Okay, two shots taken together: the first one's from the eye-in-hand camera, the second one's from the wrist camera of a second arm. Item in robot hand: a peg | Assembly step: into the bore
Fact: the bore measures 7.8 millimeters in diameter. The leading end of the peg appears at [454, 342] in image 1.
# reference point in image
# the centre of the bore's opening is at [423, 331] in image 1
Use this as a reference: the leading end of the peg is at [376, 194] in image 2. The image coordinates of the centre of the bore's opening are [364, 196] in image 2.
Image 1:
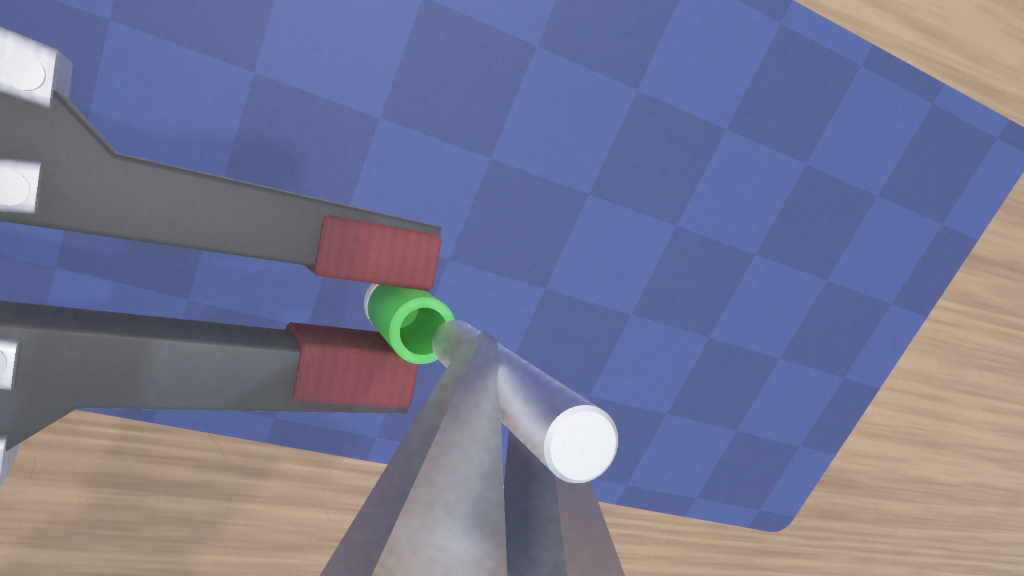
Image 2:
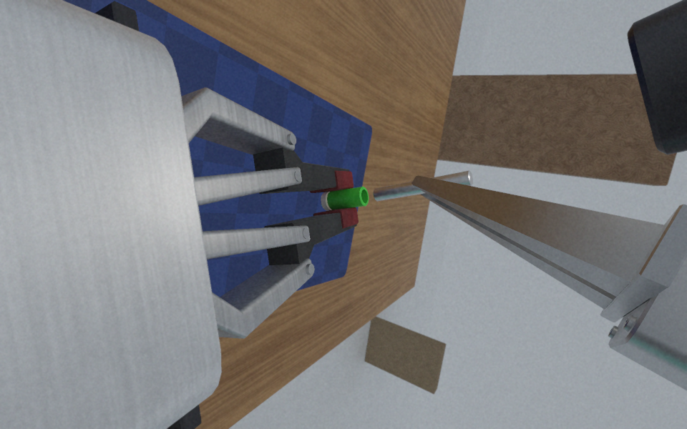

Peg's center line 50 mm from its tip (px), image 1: [577, 440]
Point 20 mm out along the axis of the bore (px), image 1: [458, 363]
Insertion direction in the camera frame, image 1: [-0.35, -0.16, 0.92]
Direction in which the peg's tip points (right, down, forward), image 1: [-0.30, -0.11, 0.95]
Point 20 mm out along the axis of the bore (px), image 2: [398, 191]
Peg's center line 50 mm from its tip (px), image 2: [468, 178]
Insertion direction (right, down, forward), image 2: [-0.86, 0.09, 0.50]
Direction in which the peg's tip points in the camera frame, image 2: [-0.82, 0.13, 0.55]
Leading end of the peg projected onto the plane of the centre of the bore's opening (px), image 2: [367, 196]
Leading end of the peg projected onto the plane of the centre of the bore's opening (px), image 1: [445, 334]

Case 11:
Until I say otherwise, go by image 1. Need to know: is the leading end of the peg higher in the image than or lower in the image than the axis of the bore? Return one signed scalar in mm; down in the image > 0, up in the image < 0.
0.8

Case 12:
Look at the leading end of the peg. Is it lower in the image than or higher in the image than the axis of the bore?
Lower

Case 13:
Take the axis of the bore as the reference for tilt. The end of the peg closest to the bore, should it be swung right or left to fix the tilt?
It should be swung left.

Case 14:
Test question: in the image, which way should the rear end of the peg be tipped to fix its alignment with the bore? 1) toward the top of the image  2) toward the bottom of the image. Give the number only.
2

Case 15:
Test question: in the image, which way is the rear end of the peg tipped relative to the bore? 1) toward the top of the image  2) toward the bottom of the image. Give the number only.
1

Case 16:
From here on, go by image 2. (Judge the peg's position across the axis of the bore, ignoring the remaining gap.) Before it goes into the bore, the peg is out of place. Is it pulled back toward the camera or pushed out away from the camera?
Pushed out

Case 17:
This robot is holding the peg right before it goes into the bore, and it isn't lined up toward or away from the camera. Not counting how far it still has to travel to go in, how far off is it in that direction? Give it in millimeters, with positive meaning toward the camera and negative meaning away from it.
-3.6 mm
